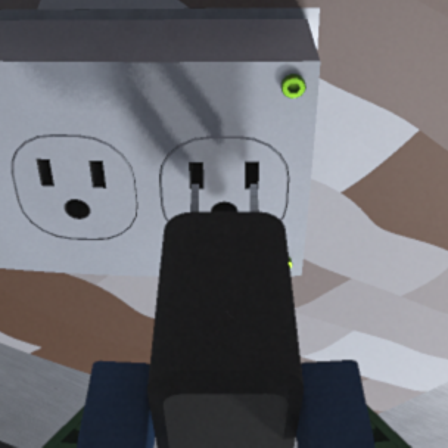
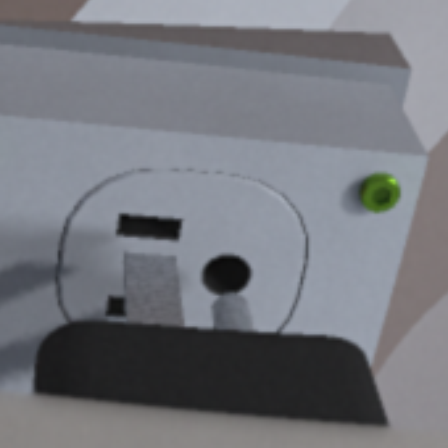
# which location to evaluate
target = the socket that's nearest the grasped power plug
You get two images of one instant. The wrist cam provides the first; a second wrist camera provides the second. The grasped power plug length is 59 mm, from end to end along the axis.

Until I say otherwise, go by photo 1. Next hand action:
It's lined up and straight, so push it straight in.
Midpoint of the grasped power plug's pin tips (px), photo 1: (224, 211)
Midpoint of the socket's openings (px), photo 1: (224, 193)
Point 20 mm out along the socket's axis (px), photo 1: (224, 252)
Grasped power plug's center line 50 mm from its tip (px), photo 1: (225, 400)
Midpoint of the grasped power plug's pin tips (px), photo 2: (183, 303)
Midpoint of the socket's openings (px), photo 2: (182, 271)
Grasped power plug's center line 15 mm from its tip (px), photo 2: (193, 378)
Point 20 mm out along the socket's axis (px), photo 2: (194, 366)
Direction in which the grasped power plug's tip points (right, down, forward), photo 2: [-0.09, -0.44, 0.89]
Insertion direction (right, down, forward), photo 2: [-0.08, -0.44, 0.89]
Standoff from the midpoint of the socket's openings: 7.1 mm
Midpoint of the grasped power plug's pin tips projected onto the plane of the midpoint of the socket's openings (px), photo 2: (179, 271)
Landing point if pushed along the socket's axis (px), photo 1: (224, 192)
